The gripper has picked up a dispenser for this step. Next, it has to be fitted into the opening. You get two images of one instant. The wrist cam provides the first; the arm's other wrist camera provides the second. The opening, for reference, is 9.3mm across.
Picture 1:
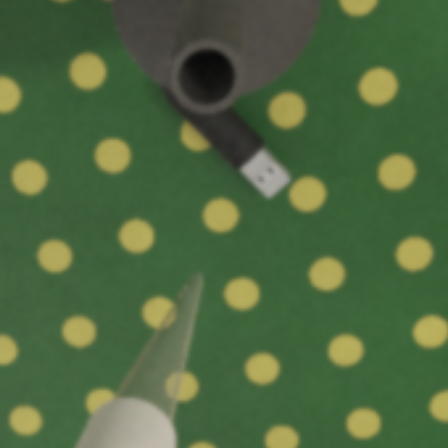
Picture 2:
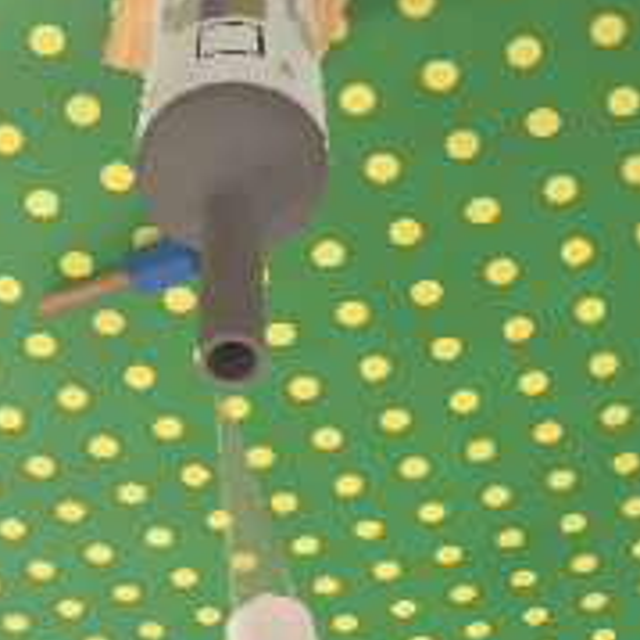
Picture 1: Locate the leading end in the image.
(197,278)
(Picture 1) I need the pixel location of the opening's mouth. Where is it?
(206,76)
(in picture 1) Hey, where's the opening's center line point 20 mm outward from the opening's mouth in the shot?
(203,110)
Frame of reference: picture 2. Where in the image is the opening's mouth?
(232,361)
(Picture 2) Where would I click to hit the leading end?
(220,398)
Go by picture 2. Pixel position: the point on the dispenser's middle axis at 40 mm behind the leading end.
(260,586)
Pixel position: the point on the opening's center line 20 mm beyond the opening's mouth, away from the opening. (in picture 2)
(232,437)
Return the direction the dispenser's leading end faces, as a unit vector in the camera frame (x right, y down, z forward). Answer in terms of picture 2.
[-0.19, -0.72, 0.66]
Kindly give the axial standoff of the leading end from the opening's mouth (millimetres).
34 mm
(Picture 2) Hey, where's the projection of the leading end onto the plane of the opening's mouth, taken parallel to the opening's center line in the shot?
(221,265)
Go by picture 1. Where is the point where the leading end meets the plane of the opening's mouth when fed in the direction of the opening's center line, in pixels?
(204,201)
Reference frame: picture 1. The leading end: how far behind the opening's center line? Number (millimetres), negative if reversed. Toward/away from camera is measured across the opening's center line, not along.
21
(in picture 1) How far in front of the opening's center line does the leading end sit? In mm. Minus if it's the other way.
-21
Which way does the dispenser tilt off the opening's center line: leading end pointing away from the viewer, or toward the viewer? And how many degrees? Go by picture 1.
toward, 3°
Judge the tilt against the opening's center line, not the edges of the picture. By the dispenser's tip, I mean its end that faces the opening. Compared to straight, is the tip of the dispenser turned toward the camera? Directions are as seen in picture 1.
Yes
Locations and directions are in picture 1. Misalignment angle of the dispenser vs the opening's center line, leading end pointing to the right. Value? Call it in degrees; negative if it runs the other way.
8
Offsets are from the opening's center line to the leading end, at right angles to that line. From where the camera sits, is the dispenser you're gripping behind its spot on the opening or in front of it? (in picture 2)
In front
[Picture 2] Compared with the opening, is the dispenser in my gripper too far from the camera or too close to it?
It's too close to the camera.
